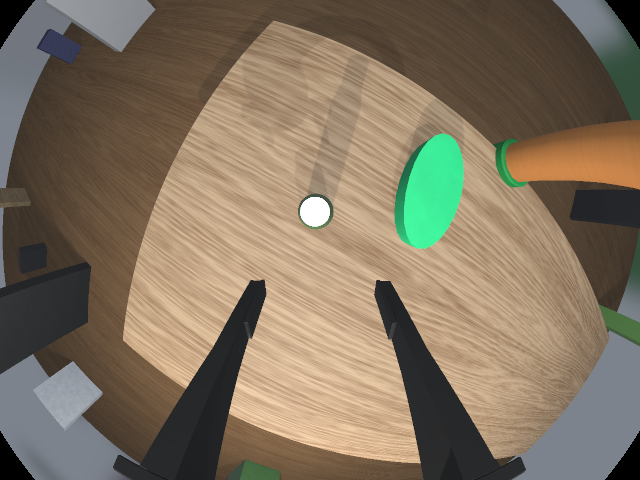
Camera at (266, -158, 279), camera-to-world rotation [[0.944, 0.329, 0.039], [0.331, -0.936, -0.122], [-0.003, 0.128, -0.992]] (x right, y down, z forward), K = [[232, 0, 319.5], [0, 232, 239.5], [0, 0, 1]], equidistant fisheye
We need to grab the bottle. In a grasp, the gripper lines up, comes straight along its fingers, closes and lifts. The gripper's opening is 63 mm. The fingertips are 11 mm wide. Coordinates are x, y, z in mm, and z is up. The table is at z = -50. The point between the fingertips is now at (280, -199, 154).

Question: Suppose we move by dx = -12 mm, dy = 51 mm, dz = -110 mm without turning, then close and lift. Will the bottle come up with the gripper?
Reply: Yes.

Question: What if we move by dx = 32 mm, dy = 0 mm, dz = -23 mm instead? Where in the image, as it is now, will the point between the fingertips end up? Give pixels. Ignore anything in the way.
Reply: (364, 291)

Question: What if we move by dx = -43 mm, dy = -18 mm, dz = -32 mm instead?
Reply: (256, 276)

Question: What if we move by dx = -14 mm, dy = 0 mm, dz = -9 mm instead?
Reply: (298, 275)
